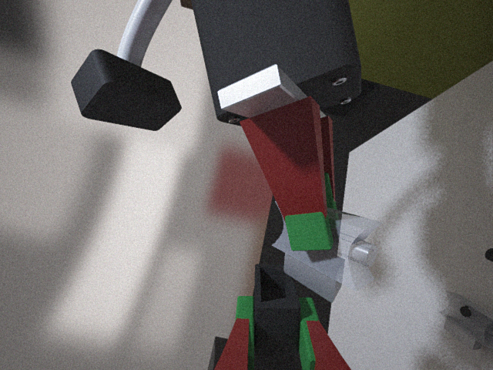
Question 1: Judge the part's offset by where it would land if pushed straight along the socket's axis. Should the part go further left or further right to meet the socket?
left

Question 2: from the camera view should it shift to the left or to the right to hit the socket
to the left

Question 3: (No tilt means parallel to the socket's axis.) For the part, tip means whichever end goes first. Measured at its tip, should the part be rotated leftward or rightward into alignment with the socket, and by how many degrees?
Rightward, 2°

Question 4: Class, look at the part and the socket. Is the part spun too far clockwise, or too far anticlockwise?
anticlockwise

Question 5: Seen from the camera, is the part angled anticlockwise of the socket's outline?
Yes

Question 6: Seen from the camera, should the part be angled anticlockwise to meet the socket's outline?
No
